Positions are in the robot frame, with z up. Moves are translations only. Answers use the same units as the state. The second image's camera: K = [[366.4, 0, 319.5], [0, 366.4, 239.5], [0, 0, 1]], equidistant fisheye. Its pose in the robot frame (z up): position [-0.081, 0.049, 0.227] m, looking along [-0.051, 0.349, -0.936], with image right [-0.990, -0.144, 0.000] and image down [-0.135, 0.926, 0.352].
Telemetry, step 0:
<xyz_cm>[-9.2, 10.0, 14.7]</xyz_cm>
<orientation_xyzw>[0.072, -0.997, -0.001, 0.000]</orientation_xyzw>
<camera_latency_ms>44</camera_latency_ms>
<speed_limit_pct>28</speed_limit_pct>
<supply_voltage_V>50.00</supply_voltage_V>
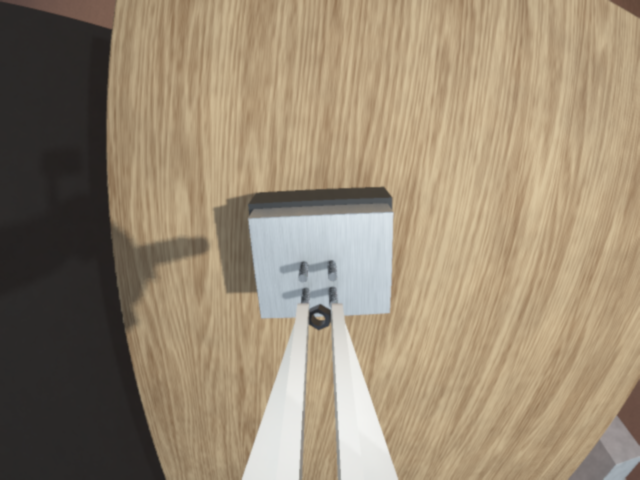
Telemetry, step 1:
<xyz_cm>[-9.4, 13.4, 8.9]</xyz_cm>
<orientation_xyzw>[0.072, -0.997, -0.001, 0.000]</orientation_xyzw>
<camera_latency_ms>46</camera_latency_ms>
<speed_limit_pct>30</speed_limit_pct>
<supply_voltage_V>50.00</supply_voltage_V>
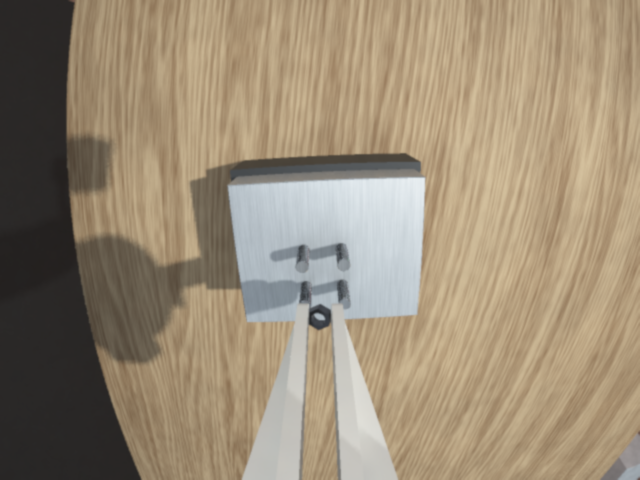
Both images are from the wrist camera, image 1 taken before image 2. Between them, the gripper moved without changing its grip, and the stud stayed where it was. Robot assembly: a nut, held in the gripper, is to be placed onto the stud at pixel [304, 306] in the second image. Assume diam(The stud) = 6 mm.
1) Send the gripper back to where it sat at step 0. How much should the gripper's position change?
[0.2, -3.4, 5.8]
